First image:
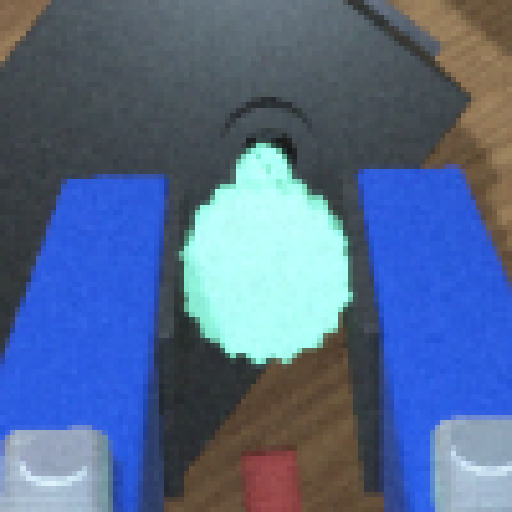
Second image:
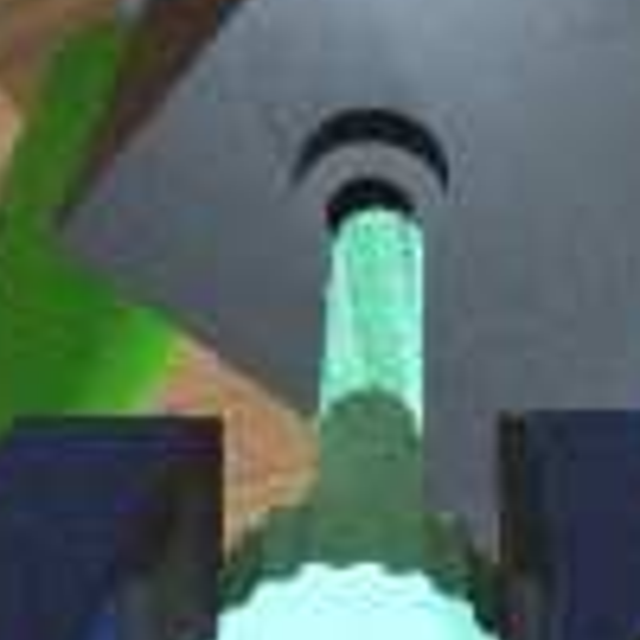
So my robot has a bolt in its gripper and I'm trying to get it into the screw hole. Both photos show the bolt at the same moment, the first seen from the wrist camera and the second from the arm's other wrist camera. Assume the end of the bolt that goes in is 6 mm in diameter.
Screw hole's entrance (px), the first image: x=269, y=154
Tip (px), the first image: x=262, y=172
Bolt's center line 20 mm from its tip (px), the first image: x=264, y=212
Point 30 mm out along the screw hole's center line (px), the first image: x=272, y=212
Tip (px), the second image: x=378, y=245
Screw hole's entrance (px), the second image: x=369, y=215
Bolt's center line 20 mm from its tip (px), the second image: x=370, y=410
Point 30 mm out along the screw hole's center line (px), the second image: x=353, y=463
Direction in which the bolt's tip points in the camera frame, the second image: [0.04, -0.30, 0.95]
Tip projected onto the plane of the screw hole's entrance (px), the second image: x=381, y=205
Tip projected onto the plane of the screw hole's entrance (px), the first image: x=262, y=162

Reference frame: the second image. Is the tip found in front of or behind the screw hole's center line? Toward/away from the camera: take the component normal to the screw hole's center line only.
In front

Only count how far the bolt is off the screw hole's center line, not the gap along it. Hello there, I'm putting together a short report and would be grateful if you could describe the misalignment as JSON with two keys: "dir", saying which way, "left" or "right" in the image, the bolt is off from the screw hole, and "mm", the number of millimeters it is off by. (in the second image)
{"dir": "right", "mm": 1}

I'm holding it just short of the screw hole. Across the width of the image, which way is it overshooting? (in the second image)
To the right.

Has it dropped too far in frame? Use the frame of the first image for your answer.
Yes

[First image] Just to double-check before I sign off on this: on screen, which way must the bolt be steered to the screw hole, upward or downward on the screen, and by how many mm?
Upward, 1 mm
